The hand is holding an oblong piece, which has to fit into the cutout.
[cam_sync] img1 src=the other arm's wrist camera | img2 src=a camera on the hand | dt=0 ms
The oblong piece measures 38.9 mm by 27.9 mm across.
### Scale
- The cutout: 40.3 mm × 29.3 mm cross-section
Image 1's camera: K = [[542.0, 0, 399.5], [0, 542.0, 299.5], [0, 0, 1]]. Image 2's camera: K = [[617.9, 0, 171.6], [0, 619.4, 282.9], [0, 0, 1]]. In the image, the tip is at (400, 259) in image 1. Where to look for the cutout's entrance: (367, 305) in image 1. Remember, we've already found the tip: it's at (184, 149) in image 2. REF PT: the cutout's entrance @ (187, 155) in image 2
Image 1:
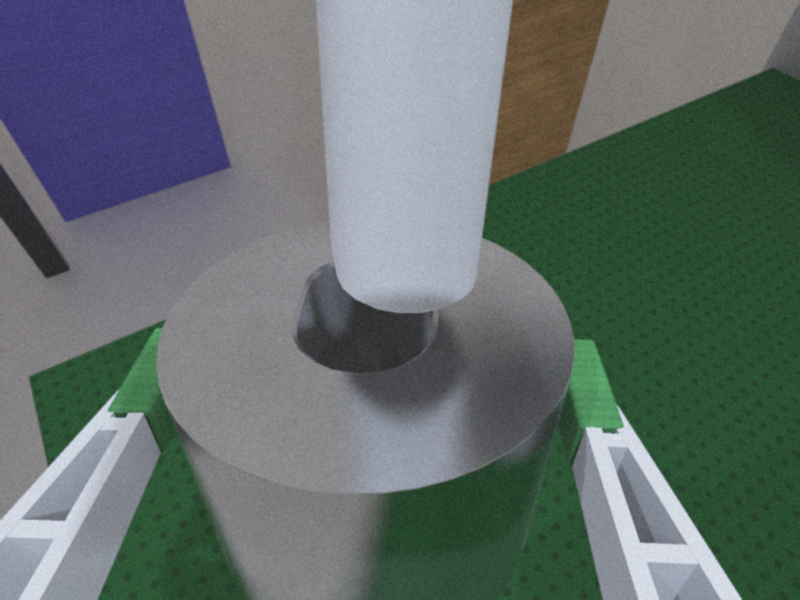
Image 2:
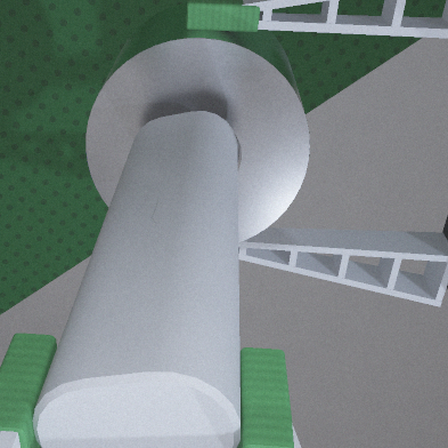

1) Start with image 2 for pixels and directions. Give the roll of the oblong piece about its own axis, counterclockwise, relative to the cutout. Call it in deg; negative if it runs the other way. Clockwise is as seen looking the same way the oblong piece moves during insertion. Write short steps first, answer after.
Across its tip, its midline runs from (137, 158) to (233, 141)
Matched to the cutout, that would run from (136, 147) to (233, 152)
So it's rolled about 14° counterclockwise
So: +14
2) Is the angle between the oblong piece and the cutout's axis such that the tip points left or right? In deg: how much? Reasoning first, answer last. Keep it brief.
Tip at (184, 149)
50 mm back along its center line: (173, 212)
If it were straight, that would be at (175, 215)
The difference has a component of 2.6 px left
At about 3.32 px/mm, that's 2.6 / 3.32 = 0.8 mm
Its back end leans asin(0.8 / 50) = 1° that way, so its tip points right
So: 1° right
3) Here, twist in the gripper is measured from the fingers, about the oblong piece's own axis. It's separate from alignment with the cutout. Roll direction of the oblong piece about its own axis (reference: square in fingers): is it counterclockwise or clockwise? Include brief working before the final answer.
Across its tip, its midline runs from (137, 158) to (233, 141)
Square in the fingers, that would run from (136, 147) to (233, 152)
So it's rolled about 14° counterclockwise
So: counterclockwise
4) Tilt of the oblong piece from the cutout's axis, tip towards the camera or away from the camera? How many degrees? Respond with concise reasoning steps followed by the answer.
Tip at (184, 149)
50 mm back along its center line: (173, 212)
If it were straight, that would be at (175, 215)
The difference has a component of 2.6 px towards the camera
At about 2.93 px/mm, that's 2.6 / 2.93 = 0.9 mm
Its back end leans asin(0.9 / 50) = 1° that way, so its tip points away from the camera
So: 1° away
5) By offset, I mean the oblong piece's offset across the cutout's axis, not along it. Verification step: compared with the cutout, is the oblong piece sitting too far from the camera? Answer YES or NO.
NO
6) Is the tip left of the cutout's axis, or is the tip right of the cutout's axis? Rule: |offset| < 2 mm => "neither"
neither
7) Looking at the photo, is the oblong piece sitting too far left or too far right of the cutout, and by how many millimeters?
Too far left, 1.2 mm
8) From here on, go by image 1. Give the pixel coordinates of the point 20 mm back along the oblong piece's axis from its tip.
(403, 169)
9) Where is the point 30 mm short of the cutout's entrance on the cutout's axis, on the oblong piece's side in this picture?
(361, 180)
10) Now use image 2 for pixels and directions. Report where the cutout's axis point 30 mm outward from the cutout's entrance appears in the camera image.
(183, 190)
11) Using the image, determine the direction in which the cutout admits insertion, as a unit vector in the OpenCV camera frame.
[0.07, -0.57, 0.82]
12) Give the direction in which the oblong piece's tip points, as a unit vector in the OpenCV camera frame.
[0.08, -0.56, 0.83]
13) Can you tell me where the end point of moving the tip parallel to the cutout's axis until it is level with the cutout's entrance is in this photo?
(186, 137)
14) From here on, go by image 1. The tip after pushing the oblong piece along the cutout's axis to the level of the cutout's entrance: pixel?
(400, 304)
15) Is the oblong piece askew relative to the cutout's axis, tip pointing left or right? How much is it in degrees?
1° left
